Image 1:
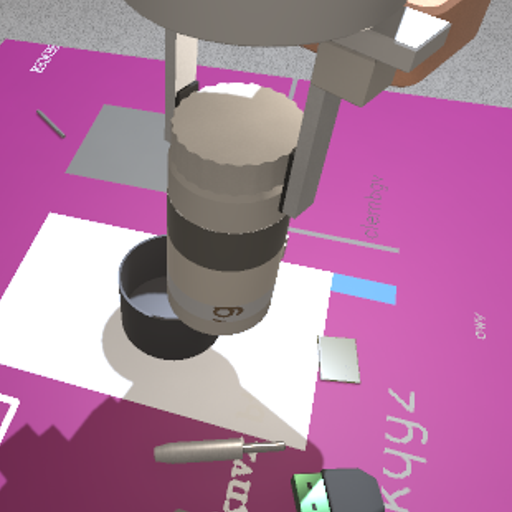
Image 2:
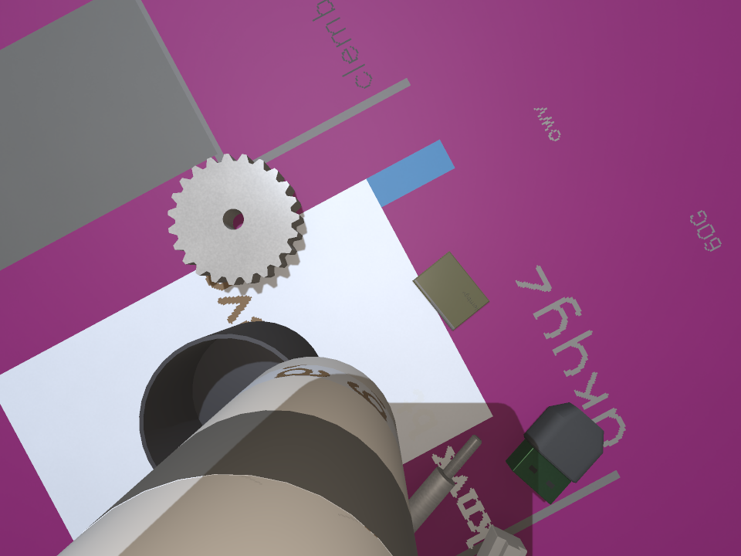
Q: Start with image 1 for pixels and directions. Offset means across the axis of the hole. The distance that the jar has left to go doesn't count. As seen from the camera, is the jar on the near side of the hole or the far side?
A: near

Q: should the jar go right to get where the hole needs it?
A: no
